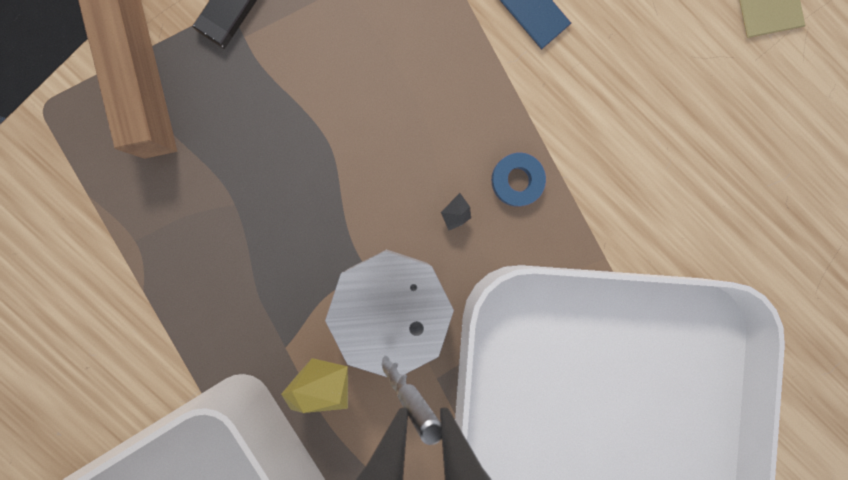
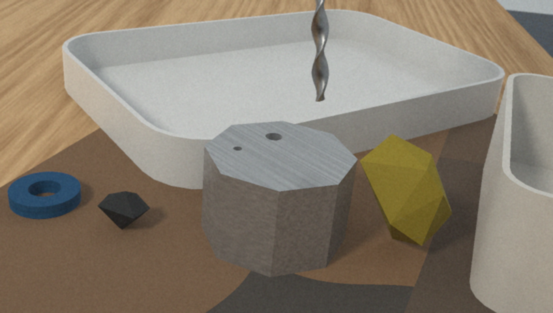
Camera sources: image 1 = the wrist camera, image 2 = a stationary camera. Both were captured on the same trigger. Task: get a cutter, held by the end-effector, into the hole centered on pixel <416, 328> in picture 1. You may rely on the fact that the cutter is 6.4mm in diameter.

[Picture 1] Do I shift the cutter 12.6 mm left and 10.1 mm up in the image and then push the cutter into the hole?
Not yet. That move goes the wrong way. Tilt the cutter's tail end 10.4° left, pivoting on its leading end. Shift the cutter 12.6 mm right and 10.1 mm up in the image. Then slide it straight in.
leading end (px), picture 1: (387, 362)
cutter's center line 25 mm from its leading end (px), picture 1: (399, 380)
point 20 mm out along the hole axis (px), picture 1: (418, 338)
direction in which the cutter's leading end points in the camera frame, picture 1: [-0.24, 0.00, 0.97]
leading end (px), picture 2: (320, 99)
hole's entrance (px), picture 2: (273, 136)
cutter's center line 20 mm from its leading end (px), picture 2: (320, 45)
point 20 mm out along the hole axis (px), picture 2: (278, 88)
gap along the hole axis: 18.2 mm
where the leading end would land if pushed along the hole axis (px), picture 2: (314, 143)
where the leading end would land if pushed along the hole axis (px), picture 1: (388, 351)
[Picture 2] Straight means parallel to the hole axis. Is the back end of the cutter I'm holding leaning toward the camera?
No.
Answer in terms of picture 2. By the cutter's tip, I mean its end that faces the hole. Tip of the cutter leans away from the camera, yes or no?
No
